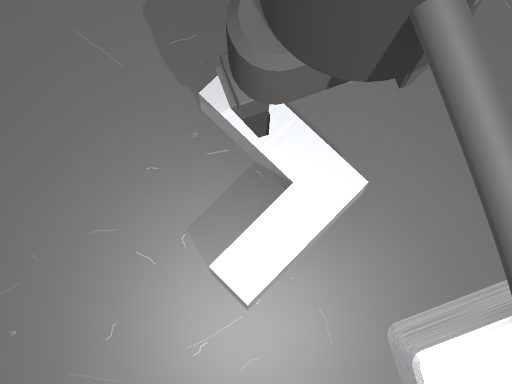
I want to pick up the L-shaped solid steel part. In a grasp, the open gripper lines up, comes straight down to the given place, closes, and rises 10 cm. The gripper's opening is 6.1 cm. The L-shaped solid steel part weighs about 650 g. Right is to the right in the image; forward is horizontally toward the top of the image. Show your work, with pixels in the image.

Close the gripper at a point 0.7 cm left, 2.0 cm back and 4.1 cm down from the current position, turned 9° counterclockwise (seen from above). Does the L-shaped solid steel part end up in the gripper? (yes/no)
Open fingertips: [253, 201] and [363, 141]
Their height above the table: 1.2 cm
Way in: clear.
The fingers overlap it by 1.1 cm from their tips.
Width at the pads: 3.0 cm
Once gripped, the pads press on it about 15° from head-on.
Weight: about 650 g
Center of mass: [277, 183], 1.6 cm horizontally from the middle of where it's gripped
The pads can hold that.
Answer: yes
